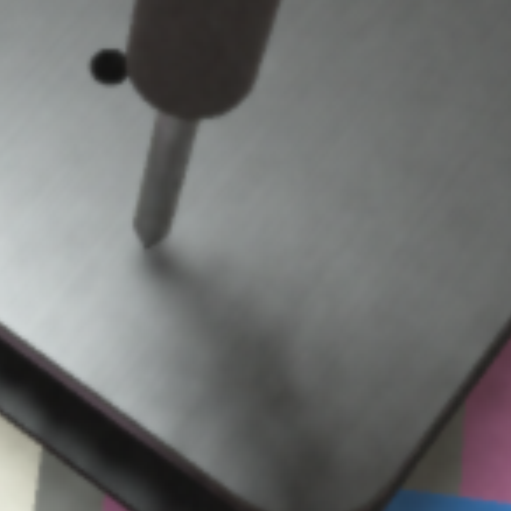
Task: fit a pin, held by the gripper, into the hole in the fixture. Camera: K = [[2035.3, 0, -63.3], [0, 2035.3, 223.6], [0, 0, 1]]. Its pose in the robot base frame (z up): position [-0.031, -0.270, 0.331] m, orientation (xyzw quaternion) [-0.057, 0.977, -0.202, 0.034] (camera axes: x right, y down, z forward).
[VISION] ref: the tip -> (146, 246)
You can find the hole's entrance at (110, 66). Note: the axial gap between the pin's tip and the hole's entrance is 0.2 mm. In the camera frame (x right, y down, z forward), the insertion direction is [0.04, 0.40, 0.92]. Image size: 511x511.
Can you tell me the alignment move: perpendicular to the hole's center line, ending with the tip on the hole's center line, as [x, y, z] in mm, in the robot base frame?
[5.5, -20.1, 0.0]

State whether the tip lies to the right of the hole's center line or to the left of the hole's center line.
Right

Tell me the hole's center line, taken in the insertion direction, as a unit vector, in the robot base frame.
[0.00, 0.00, -1.00]

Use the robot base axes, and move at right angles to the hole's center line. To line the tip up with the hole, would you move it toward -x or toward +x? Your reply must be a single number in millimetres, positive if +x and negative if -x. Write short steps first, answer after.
Move to the right ≈ -5.5 mm, along [-1.00, 0.00, 0.00]
Move away from the viewer ≈ 20.1 mm, along [0.00, -1.00, 0.00]
x: -5.5 × -1.0 + 20.1 × 0.0 = 5.5 mm
Answer: 5.5

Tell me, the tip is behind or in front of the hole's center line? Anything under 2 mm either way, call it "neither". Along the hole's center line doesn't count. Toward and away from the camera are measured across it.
In front

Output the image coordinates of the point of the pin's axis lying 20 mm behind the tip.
(167, 162)

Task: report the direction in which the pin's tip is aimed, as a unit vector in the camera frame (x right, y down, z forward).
[0.00, 0.40, 0.92]

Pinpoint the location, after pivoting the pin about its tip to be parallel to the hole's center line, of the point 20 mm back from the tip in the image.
(157, 162)

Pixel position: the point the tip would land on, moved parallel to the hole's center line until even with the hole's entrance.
(146, 247)

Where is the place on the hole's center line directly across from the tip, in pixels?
(110, 66)
